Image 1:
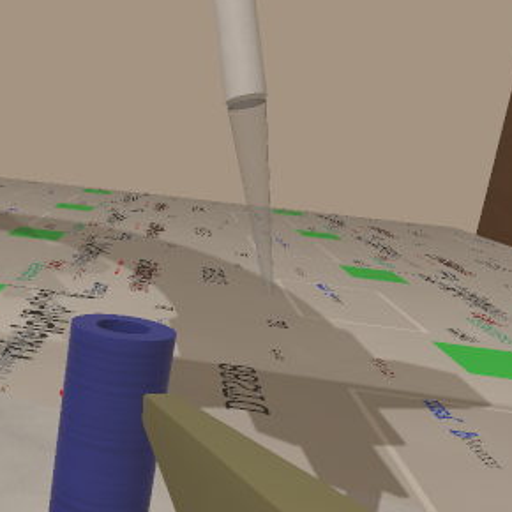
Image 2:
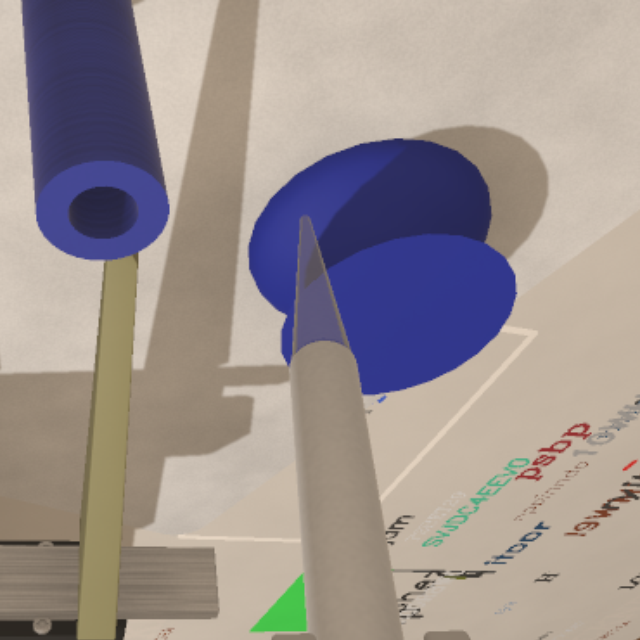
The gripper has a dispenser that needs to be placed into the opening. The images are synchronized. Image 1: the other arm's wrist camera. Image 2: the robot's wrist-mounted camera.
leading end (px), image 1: (269,295)
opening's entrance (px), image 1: (123,326)
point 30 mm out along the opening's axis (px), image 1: (144,174)
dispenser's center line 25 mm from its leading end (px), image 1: (255,174)
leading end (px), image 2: (305,219)
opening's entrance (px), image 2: (103,213)
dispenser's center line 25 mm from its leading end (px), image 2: (315,303)
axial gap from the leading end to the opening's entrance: 7.8 mm
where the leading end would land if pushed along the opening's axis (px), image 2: (295,186)
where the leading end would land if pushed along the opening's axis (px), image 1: (262,331)

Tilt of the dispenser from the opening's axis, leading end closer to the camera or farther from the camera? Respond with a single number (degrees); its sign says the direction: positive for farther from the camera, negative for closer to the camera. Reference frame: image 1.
-12

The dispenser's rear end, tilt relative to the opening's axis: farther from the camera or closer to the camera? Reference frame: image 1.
farther

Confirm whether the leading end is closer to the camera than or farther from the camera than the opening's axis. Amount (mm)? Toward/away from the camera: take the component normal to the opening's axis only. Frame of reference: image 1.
14.3 mm farther

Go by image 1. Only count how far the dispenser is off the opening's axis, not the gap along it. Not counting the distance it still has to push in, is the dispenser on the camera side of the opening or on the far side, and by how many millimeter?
On the far side, 14.3 mm.

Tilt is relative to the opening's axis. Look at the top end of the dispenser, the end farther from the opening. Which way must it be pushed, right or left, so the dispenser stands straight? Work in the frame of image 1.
Right

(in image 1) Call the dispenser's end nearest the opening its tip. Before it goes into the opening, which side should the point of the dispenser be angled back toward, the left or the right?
It should be angled back toward the left.

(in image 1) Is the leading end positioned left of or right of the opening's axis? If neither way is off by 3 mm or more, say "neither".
right
